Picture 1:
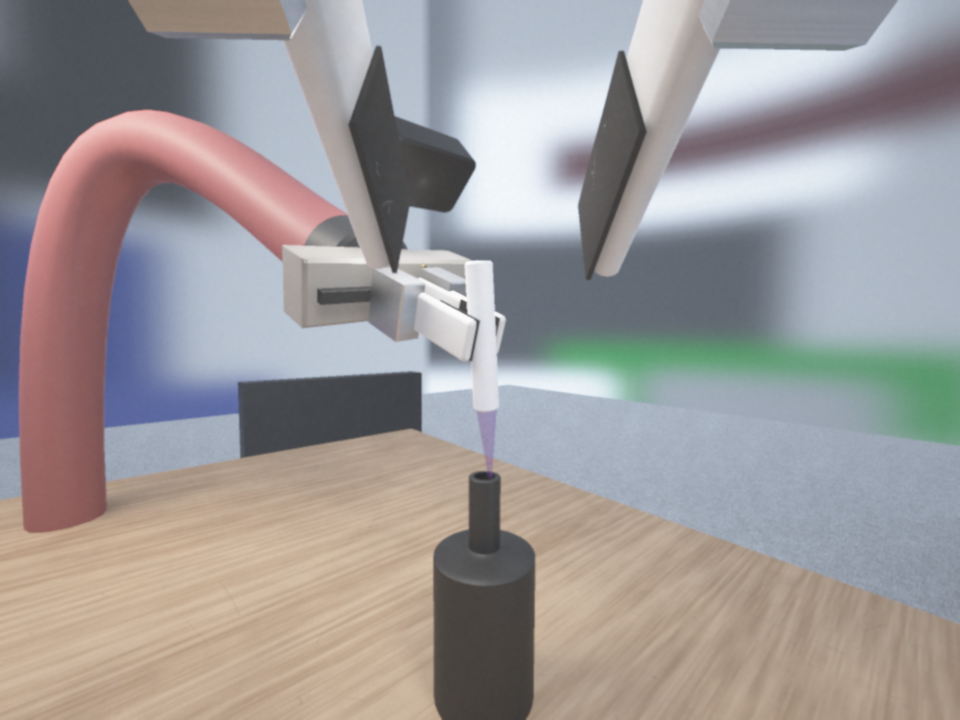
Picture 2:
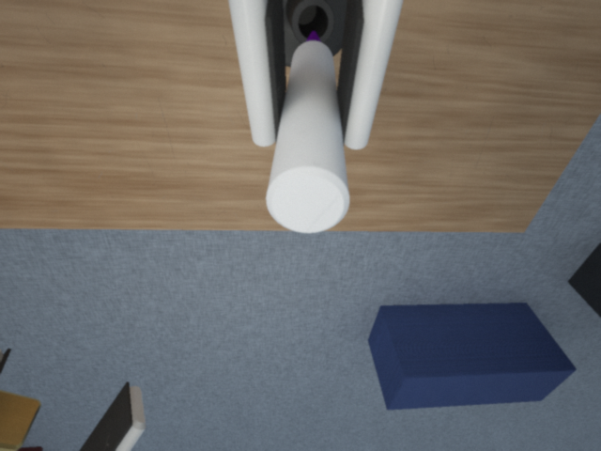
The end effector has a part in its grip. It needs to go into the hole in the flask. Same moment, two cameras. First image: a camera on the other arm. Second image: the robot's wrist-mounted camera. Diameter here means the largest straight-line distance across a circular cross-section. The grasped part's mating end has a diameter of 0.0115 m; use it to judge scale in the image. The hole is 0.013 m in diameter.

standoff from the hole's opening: 0.7 mm
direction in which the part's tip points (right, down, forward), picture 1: [0.05, 0.98, 0.18]
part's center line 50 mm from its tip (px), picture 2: (312, 71)
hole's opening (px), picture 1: (484, 476)
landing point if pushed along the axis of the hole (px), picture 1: (490, 477)
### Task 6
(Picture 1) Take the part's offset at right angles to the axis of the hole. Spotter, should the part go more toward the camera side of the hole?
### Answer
No
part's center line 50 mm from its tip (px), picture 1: (485, 392)
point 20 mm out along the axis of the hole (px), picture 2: (319, 31)
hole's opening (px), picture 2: (313, 22)
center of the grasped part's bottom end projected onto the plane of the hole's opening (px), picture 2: (313, 33)
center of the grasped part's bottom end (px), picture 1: (490, 476)
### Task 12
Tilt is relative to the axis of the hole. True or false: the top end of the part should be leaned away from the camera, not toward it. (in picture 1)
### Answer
True
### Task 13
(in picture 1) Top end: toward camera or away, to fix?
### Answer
away
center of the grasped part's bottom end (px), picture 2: (313, 34)
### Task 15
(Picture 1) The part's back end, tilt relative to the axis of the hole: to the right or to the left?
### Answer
left
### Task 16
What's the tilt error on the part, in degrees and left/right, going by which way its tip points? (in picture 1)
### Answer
3° right
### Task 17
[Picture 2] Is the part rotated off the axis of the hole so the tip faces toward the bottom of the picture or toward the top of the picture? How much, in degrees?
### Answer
up, 3°
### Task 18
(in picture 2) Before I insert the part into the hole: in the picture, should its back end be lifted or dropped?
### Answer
Lifted
